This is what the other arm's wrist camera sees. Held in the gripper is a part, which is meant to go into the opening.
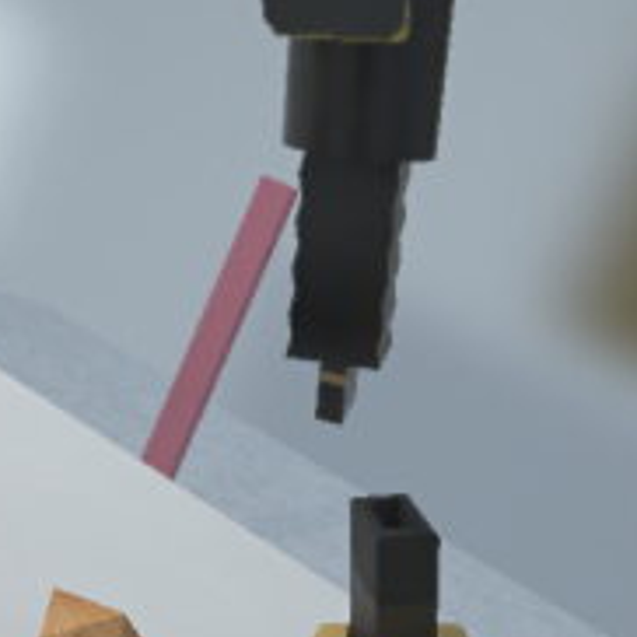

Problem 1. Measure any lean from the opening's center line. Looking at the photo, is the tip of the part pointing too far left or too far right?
It's pointing too far left.
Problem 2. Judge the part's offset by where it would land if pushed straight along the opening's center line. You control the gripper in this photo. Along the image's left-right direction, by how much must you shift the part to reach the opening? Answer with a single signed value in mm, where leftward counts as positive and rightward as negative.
-5.8 mm
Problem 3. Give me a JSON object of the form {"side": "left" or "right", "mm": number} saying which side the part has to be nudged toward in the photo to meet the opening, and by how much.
{"side": "right", "mm": 5.8}
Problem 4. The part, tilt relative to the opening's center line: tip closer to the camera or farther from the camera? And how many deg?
3° farther
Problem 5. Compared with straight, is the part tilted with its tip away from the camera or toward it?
It's tilted with its tip away from the camera.
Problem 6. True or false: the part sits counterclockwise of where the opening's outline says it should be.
False.
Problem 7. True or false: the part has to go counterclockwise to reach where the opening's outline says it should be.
True.
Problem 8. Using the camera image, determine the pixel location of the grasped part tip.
(334, 410)
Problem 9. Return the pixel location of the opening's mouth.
(393, 514)
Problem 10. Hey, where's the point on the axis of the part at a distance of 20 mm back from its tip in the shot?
(354, 199)
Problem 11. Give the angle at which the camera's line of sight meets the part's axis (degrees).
71
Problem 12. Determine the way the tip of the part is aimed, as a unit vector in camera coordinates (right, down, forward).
[-0.11, 0.92, 0.37]
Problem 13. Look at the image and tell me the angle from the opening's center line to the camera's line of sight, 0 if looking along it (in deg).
69
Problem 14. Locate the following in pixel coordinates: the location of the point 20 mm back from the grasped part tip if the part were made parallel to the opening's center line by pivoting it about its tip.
(334, 196)
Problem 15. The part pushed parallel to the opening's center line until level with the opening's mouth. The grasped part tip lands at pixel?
(335, 523)
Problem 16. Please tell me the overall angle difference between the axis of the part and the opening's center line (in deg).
6
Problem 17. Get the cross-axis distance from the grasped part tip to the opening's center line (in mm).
6.3
